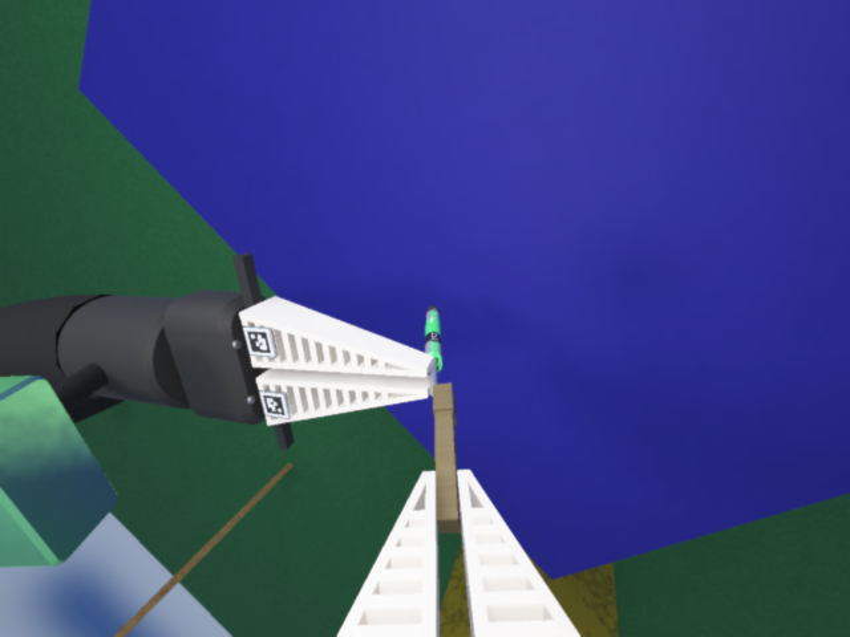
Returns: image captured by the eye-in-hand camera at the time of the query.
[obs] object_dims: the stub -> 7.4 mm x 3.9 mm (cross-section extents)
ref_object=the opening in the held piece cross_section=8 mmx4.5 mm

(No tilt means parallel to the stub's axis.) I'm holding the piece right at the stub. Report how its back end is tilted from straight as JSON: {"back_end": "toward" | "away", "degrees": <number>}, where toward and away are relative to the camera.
{"back_end": "away", "degrees": 16}

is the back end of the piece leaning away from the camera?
yes

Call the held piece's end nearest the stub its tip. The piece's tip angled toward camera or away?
toward

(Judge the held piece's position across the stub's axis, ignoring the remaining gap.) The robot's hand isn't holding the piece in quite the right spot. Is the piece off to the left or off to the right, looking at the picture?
It's off to the right.

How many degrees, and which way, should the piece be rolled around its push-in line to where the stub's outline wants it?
6° clockwise.

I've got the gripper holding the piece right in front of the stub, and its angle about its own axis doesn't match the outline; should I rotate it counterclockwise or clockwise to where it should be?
Rotate it 6° clockwise.

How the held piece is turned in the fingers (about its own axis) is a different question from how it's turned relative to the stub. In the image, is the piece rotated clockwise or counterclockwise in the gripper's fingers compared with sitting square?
counterclockwise

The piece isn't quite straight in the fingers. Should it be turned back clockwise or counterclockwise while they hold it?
It should be turned back clockwise, 5 degrees.

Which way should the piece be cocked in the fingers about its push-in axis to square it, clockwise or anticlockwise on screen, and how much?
clockwise, 5°
